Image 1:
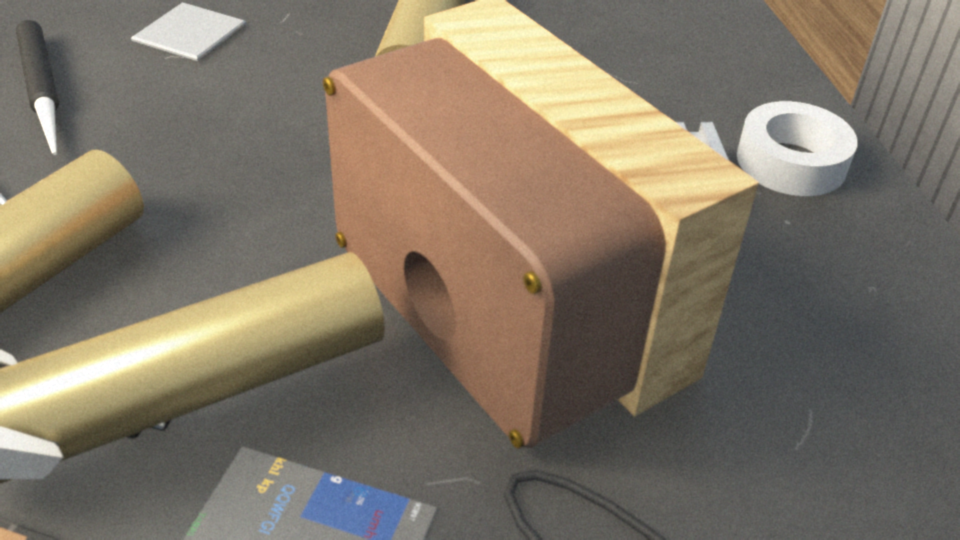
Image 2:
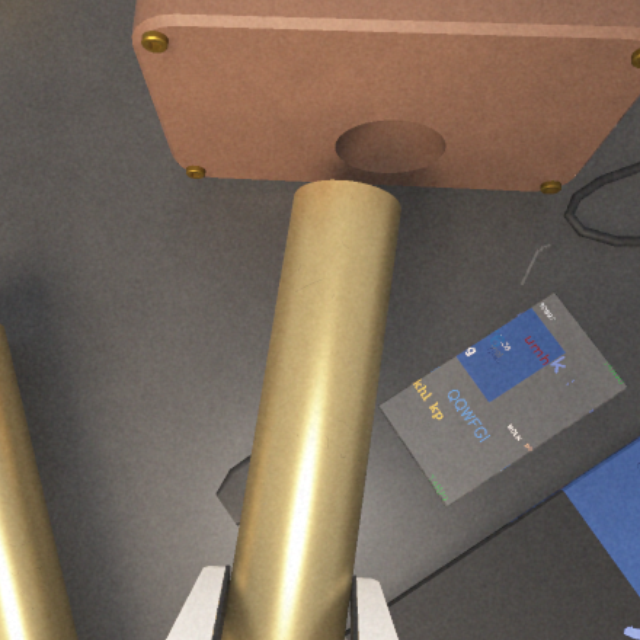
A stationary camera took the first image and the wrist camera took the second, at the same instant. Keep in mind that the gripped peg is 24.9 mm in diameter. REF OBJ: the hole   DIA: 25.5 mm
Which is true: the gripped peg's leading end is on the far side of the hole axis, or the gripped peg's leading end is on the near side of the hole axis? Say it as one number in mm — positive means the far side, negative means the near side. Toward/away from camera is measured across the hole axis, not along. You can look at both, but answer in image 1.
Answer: +6.3

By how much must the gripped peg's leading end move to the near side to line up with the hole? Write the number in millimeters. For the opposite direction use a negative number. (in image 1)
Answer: +6.3

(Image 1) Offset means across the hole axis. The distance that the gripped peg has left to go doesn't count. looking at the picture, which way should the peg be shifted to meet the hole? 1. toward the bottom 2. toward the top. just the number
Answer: 1

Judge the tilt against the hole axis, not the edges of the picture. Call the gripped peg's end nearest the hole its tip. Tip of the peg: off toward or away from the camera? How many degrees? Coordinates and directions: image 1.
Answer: Toward, 3°

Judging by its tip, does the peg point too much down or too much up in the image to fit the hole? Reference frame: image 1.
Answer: down

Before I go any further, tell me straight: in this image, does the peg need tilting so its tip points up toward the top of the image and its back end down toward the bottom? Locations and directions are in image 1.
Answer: Yes
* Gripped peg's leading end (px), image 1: (364,296)
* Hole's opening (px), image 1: (429,295)
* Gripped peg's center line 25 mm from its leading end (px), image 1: (274,328)
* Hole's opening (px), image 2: (389,148)
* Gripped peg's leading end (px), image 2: (347,204)
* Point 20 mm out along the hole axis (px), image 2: (386,228)
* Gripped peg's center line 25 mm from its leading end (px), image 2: (331,307)
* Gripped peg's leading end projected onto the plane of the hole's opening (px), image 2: (350,147)
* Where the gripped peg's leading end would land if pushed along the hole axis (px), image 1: (410,276)

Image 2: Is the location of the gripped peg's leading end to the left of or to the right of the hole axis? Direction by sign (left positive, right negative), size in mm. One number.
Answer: +9.2

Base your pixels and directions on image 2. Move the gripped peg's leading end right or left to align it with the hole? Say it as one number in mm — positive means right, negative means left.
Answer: +9.2
